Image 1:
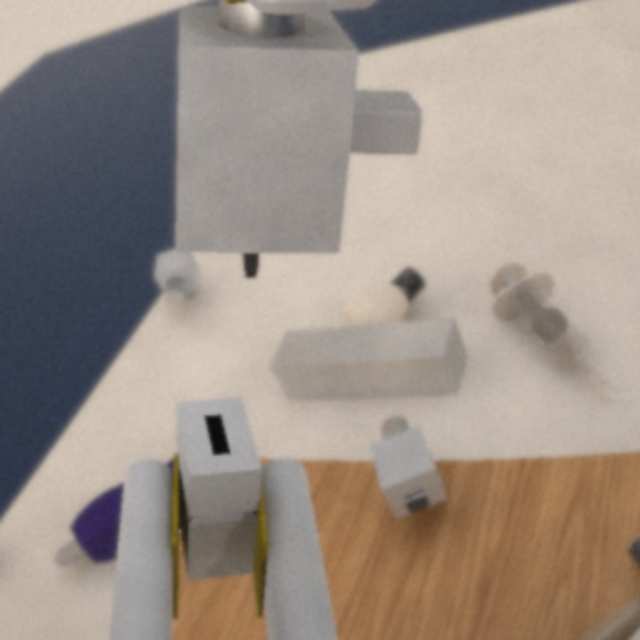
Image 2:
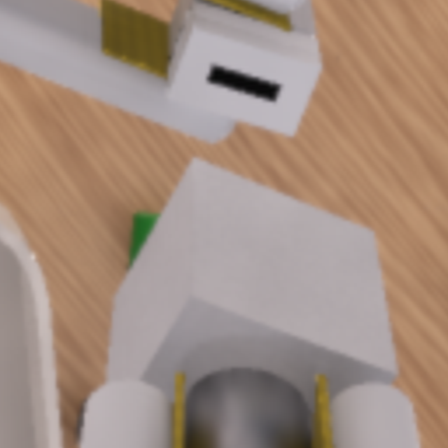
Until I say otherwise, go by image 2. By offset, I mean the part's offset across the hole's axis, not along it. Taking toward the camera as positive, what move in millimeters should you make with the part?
3 mm
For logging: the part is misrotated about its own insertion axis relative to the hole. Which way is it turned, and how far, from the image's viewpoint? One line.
clockwise 7 degrees
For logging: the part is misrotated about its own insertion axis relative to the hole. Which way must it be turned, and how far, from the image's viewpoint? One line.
counterclockwise 7 degrees
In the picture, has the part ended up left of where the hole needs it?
Yes
